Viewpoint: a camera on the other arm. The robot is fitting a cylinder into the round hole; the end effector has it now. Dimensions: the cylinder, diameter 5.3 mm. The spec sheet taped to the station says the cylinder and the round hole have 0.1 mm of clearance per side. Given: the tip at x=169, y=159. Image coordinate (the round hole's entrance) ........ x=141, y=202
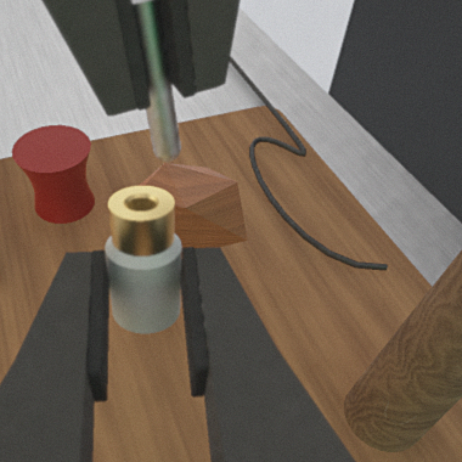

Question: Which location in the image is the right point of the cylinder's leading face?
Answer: x=175, y=158

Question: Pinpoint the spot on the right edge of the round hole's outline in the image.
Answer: x=156, y=201

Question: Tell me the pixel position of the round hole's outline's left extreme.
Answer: x=126, y=202

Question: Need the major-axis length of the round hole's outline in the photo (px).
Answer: 29

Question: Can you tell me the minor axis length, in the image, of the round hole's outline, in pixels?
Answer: 15

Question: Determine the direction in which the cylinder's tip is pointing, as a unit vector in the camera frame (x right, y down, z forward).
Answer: [0.15, 0.69, 0.71]

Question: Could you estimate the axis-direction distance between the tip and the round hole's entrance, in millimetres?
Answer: 5

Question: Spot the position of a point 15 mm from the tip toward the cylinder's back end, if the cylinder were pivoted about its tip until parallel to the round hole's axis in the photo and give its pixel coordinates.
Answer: x=169, y=78

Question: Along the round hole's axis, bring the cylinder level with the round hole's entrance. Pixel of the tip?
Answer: x=169, y=181

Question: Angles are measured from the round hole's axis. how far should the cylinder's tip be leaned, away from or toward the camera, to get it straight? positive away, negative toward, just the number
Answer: -2.5°

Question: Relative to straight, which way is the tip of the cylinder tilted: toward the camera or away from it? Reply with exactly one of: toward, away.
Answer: away

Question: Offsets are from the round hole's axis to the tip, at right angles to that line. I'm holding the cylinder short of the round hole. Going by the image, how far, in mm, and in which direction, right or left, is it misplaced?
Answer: 5 mm, right

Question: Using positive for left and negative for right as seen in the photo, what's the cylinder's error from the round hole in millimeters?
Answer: -5 mm

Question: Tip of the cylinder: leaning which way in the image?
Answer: Right

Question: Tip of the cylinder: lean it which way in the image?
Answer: Left

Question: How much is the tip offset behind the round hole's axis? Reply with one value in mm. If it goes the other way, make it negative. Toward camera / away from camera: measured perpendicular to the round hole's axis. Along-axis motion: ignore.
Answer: 8

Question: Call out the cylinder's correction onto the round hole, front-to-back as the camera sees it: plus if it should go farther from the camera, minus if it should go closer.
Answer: -8 mm
